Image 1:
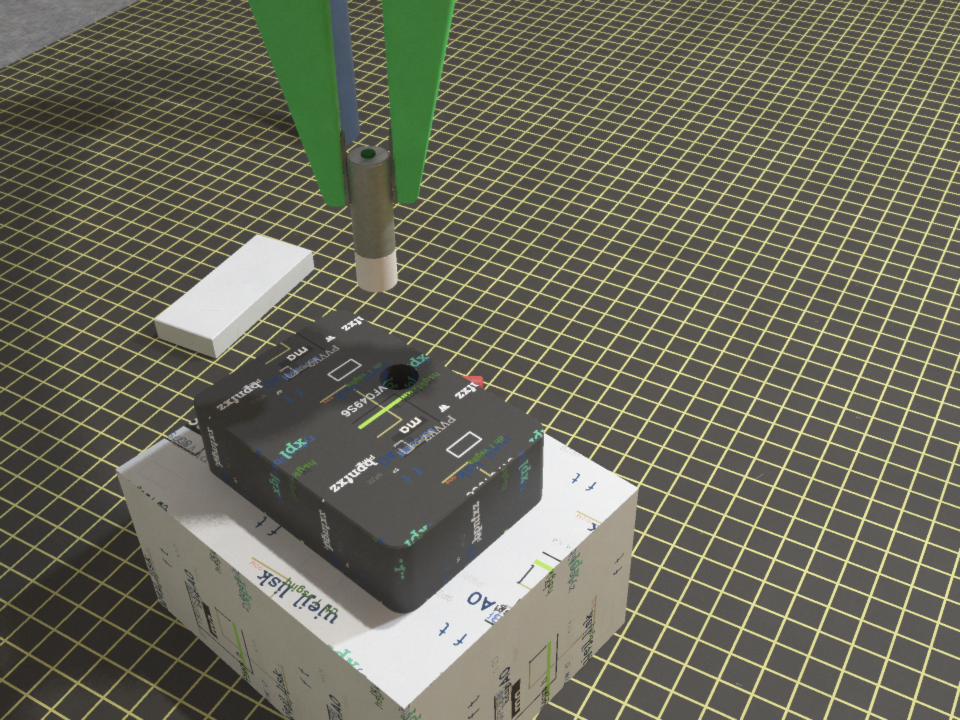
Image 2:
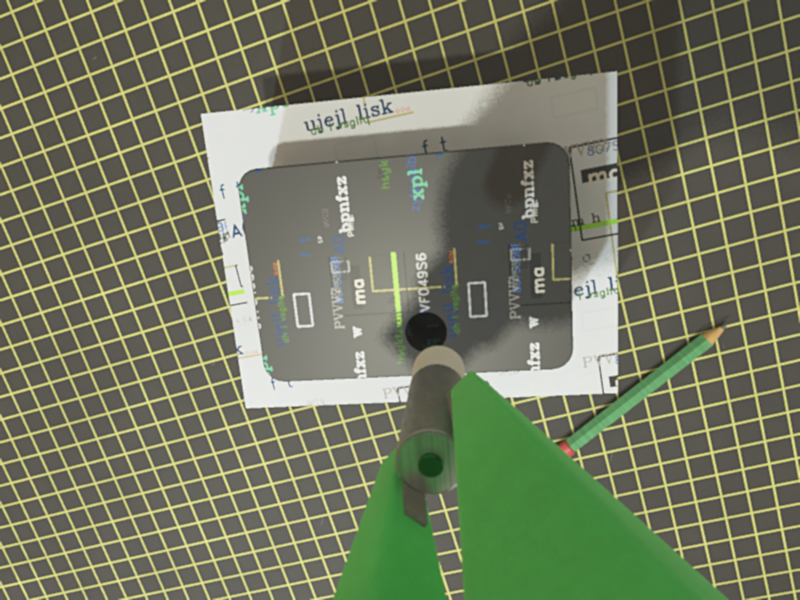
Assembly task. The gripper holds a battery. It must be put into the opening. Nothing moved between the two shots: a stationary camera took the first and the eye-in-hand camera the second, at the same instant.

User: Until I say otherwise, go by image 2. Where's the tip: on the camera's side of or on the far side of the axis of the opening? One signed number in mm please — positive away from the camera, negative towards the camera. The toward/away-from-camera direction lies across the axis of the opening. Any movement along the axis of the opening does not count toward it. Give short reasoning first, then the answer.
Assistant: Image 2: tip at [438, 369], opening at [426, 332]
Image 1: tip at [377, 281], opening at [399, 376]
Let g be the gap along the axis, d the offset away from image 2's camera, and s the offset to the right in image 2
s ≈ 5.6 mm
In image 2 it looks 9.6 mm out along the axis: 0.28 g + 0.96 d - 0.05 s = 9.6
In image 1 it looks 34.4 mm out along the axis: 0.76 g + 0.32 d + 0.57 s = 34.4
Solving: g = 41.9 mm, d = -1.9 mm
Answer: -1.9
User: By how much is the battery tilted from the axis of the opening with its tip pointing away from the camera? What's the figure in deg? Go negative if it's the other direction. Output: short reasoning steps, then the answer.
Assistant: Tip at [438, 369]
50 mm back along its center line: [430, 463]
If it were straight, that would be at [431, 457]
The difference has a component of 5.8 px away from the camera
At about 4.66 px/mm, that's 5.8 / 4.66 = 1.2 mm
Its back end leans asin(1.2 / 50) = 1° that way, so its tip points towards the camera
Answer: -1
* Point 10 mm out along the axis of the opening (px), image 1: [397, 356]
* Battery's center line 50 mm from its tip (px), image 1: [368, 155]
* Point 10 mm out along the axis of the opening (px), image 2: [424, 340]
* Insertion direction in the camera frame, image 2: [0.10, -0.22, 0.97]
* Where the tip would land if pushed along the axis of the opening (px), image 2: [442, 328]
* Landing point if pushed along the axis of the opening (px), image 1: [386, 371]
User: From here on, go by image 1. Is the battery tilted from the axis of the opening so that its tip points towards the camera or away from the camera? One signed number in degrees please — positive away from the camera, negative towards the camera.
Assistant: -1
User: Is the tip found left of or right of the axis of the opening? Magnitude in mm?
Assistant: Left, 4.6 mm
